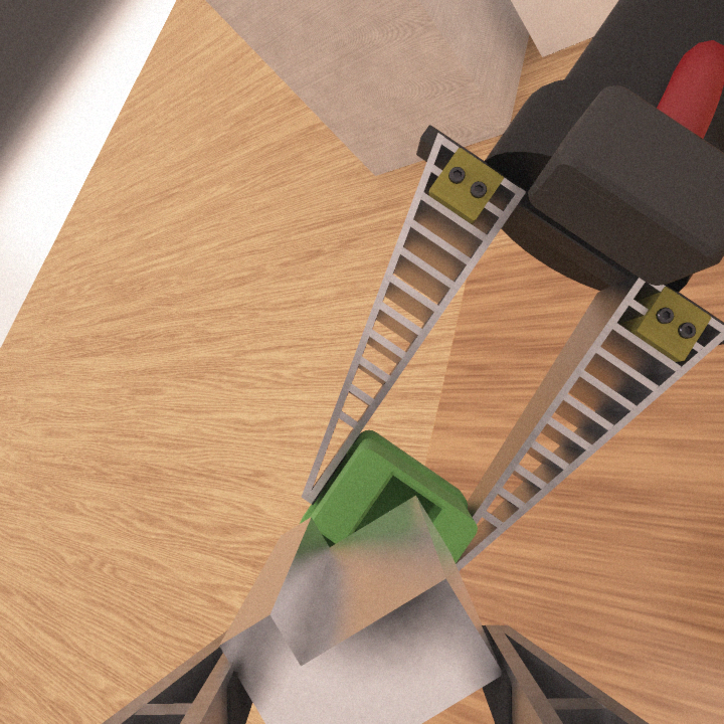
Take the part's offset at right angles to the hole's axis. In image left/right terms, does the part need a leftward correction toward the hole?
No
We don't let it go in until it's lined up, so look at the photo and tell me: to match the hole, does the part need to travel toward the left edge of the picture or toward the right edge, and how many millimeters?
Toward the right edge, 2.3 mm
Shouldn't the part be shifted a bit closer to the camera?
No
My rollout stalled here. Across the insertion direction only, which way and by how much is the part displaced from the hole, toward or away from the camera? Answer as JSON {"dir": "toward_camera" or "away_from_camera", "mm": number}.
{"dir": "toward_camera", "mm": 1.7}
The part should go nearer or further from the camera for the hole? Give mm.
Further, 1.7 mm.
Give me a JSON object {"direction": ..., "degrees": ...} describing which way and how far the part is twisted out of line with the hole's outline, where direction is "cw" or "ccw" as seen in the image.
{"direction": "cw", "degrees": 24}
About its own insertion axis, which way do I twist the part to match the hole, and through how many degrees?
Counterclockwise, through 24 degrees.
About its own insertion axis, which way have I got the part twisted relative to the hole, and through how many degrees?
Clockwise, through 24 degrees.
